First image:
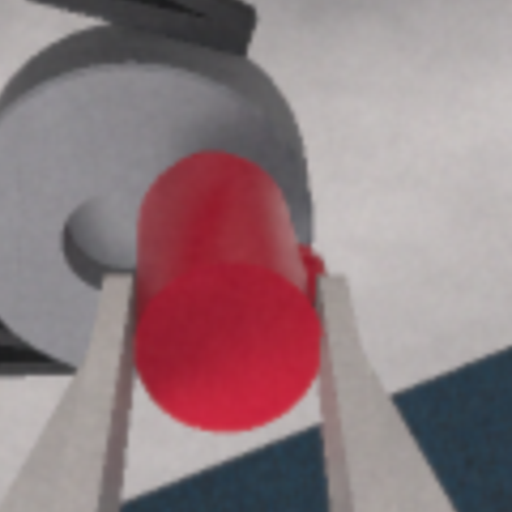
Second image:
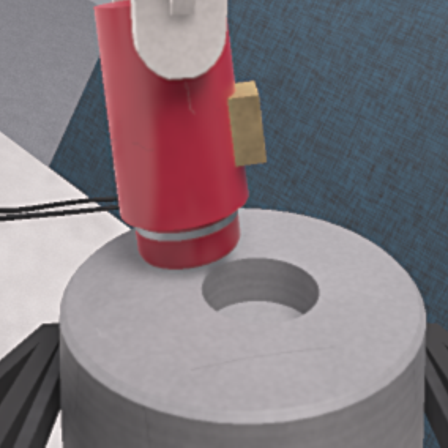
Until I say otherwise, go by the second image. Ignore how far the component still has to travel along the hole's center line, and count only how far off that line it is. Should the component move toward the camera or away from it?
toward

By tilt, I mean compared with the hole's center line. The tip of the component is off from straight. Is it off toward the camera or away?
toward

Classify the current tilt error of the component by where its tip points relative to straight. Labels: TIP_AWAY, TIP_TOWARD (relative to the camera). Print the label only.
TIP_TOWARD

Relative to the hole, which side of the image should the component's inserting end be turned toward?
Left

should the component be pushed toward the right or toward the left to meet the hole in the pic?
toward the right
